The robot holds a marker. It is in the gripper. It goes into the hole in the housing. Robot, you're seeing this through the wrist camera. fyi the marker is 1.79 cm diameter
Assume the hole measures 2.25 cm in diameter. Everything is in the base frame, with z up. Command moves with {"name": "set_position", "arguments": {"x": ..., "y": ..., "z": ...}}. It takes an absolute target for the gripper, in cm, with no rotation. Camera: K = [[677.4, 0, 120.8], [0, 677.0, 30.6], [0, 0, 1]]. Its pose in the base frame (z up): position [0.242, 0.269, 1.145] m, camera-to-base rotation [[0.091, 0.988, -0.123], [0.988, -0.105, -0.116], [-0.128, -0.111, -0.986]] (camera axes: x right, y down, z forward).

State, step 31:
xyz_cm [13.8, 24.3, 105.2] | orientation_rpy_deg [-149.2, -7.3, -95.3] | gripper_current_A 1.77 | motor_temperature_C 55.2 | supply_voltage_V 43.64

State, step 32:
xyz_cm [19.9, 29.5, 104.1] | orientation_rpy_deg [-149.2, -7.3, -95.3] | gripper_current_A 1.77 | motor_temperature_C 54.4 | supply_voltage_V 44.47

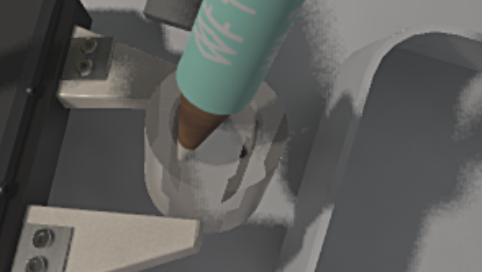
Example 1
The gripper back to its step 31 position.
{"name": "set_position", "arguments": {"x": 13.8, "y": 24.3, "z": 105.2}}
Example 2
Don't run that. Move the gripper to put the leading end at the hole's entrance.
{"name": "set_position", "arguments": {"x": 19.1, "y": 30.5, "z": 103.5}}
